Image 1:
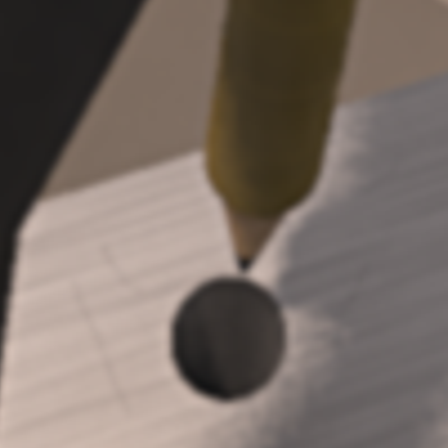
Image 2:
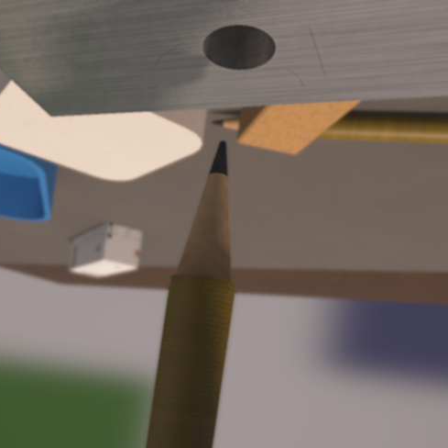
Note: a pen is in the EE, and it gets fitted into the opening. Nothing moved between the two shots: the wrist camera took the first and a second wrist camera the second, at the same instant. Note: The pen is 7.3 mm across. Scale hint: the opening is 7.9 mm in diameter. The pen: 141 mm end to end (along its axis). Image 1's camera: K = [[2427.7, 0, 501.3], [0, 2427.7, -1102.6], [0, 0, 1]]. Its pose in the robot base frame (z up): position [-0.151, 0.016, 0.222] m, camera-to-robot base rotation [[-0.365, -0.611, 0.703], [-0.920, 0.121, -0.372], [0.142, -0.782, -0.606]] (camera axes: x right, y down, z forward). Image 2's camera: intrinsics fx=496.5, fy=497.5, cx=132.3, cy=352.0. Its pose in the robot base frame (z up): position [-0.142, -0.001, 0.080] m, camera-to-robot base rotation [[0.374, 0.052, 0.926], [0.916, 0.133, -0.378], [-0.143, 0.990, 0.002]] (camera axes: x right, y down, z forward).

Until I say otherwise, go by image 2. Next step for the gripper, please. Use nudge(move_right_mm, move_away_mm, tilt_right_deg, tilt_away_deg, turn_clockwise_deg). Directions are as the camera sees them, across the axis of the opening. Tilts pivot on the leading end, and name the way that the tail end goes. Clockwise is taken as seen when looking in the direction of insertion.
nudge(0.2, -0.1, 0, 0, 0)
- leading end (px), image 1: (244, 268)
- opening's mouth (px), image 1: (228, 337)
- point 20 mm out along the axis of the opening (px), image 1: (252, 200)
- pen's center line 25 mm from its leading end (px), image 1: (278, 78)
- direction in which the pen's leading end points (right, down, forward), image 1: [-0.14, 0.78, 0.61]
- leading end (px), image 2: (223, 142)
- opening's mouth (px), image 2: (238, 49)
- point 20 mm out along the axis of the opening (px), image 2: (212, 229)
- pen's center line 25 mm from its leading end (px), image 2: (190, 367)
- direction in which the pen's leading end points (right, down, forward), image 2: [0.14, -0.99, 0.00]
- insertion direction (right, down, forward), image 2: [0.14, -0.99, 0.00]
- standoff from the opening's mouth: 10.3 mm
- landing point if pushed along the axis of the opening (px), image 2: (236, 49)
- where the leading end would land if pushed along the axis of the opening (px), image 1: (232, 335)
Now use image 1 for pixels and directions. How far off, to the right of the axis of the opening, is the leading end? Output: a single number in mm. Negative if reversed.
0.2
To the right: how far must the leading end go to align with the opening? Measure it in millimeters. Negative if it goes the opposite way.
-0.2
